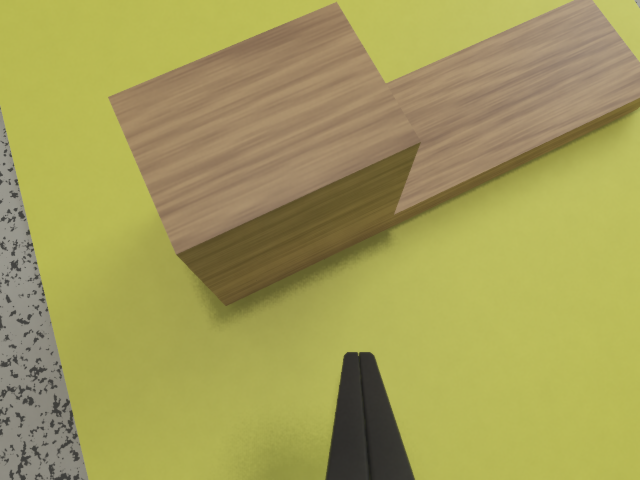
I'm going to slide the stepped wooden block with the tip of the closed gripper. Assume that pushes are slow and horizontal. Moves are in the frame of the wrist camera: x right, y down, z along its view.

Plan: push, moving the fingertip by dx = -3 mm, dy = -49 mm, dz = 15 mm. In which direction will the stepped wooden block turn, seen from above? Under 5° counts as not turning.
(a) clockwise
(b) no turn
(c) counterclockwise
b

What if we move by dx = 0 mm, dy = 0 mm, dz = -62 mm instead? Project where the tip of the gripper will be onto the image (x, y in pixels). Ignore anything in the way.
[384, 439]

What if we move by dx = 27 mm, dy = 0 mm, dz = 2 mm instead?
[455, 357]

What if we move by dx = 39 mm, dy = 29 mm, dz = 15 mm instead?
[482, 442]
